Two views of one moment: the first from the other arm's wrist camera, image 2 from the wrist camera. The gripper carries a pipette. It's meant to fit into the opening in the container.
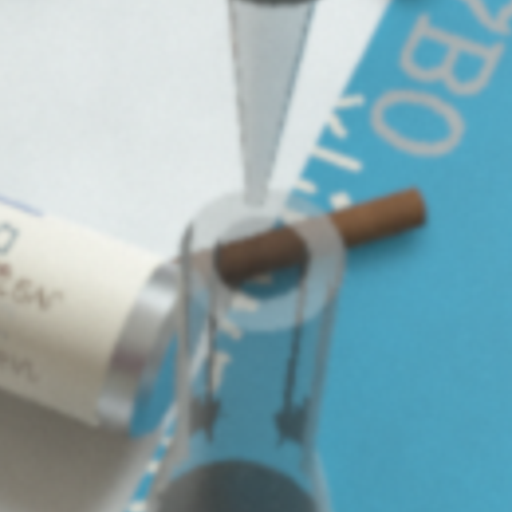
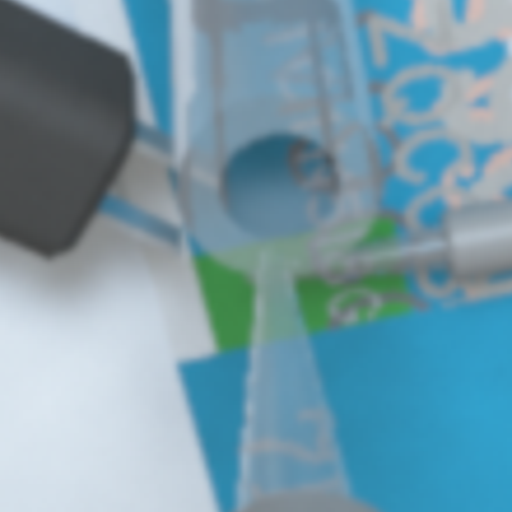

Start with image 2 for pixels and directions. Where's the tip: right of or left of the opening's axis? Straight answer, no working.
Left
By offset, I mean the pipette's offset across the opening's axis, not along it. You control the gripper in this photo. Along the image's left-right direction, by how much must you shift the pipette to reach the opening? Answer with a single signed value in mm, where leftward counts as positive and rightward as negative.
-1 mm
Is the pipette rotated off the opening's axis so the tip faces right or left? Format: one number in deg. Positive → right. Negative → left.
0
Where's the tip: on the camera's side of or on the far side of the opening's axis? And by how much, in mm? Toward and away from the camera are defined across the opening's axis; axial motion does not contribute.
0 mm
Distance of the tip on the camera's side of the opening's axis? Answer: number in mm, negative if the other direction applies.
0
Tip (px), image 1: (255, 200)
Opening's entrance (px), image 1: (261, 257)
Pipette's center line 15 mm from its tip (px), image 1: (264, 89)
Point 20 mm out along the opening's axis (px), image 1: (274, 118)
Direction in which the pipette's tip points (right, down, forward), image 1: [0.03, 0.45, 0.89]
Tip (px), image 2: (271, 255)
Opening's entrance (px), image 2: (279, 187)
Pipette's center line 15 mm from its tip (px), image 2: (284, 390)
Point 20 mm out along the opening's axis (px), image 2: (297, 356)
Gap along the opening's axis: 8 mm
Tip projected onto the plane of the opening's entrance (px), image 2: (265, 191)
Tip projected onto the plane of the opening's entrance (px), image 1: (250, 254)
